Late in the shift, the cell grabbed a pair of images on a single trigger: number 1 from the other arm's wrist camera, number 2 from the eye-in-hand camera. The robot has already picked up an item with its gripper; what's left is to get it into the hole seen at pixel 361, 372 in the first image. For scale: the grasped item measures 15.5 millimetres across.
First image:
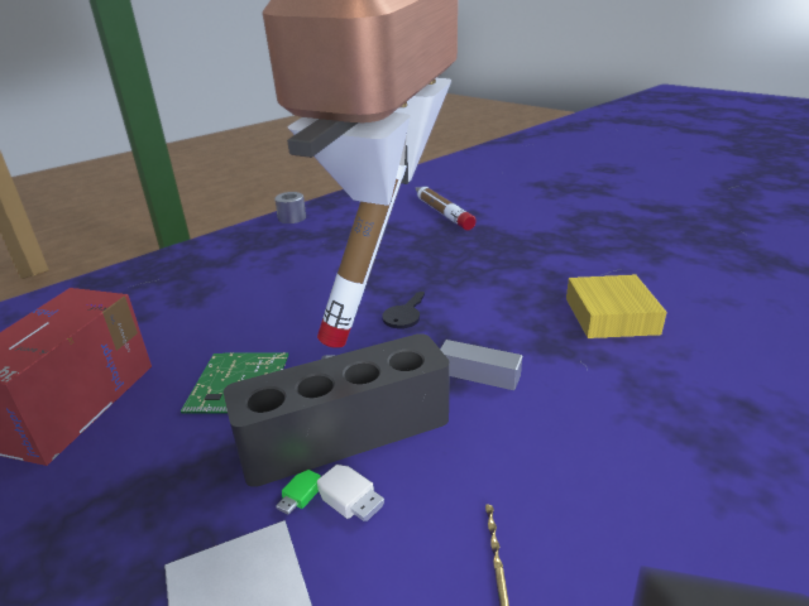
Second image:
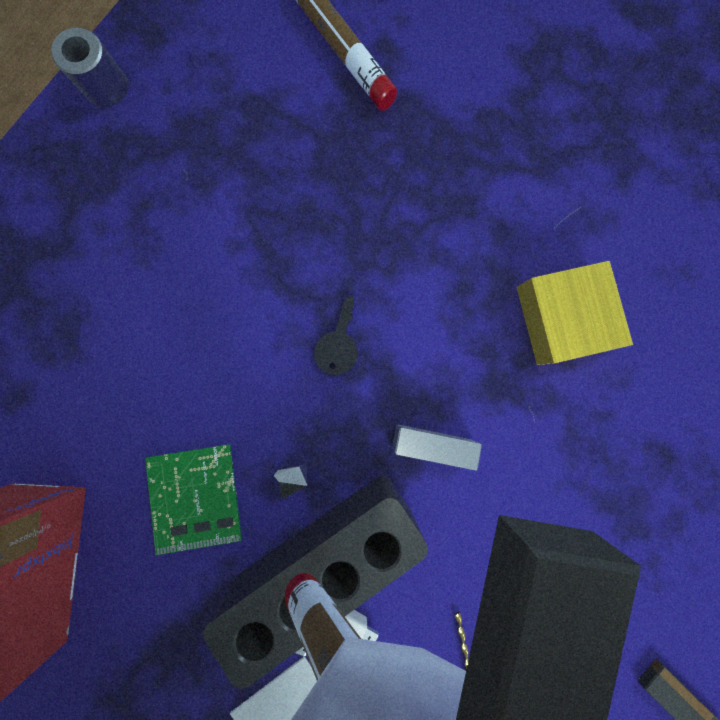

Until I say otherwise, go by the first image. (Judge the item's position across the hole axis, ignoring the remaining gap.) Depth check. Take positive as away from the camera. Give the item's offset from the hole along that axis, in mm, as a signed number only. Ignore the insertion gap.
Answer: +9.9

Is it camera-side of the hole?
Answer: No.

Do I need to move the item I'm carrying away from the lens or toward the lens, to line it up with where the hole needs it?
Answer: I need to move it toward the lens.

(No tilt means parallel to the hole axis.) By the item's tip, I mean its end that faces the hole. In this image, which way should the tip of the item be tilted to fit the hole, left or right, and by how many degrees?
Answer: Right, 23 degrees

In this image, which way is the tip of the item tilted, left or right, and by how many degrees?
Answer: Left, 23 degrees

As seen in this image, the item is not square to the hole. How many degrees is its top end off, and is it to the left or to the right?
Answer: 23 degrees, to the right

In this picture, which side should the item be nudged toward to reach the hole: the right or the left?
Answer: It should be nudged toward the right.

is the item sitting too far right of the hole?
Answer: no

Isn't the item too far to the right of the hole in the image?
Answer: No

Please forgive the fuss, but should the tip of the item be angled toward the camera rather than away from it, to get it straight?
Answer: No

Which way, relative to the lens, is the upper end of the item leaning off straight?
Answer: Away from the lens

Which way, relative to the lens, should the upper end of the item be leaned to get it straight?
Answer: Toward the lens
